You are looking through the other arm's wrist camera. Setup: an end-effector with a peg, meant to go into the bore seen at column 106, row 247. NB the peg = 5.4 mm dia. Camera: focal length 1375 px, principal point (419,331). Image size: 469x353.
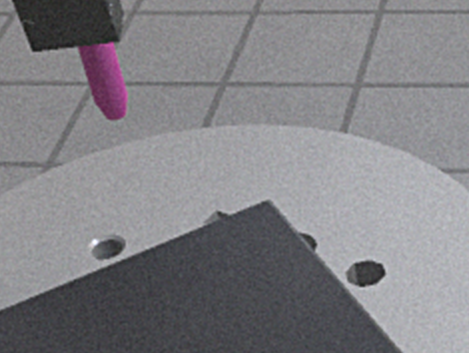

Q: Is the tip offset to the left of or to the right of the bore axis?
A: Right
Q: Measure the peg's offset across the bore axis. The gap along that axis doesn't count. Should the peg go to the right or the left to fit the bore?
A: It should go to the left.
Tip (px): (115,114)
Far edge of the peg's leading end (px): (114,108)
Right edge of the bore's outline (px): (122,242)
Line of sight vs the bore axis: 53.0°
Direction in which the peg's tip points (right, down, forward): [0.09, 0.72, 0.69]
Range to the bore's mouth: 24.7 cm
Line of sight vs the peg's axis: 57.6°
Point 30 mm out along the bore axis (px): (60,103)
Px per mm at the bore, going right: 5.8
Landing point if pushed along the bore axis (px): (152,242)
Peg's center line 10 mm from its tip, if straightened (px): (100,61)
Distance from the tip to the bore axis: 8.2 mm
